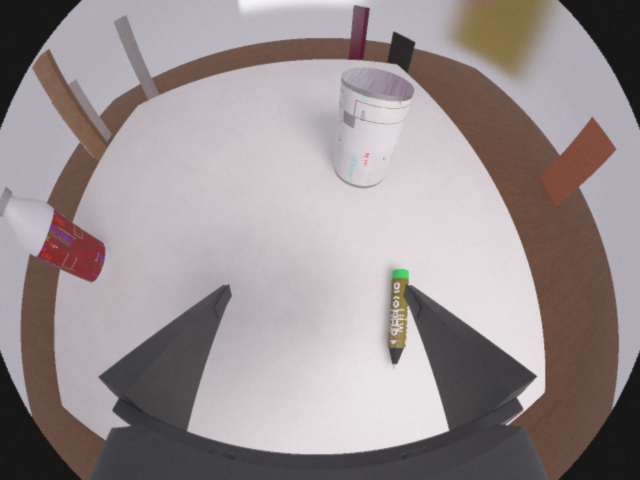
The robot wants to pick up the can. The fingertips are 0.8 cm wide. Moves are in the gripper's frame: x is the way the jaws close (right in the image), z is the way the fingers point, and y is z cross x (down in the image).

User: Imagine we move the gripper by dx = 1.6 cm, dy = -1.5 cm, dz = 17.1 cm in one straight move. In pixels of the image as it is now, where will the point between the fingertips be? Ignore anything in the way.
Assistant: [330, 202]

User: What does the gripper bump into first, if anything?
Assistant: The table

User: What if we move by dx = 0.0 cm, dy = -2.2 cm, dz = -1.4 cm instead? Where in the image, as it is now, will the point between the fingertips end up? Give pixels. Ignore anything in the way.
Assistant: [317, 269]

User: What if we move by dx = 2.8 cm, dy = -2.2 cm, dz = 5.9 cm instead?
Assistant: [355, 222]
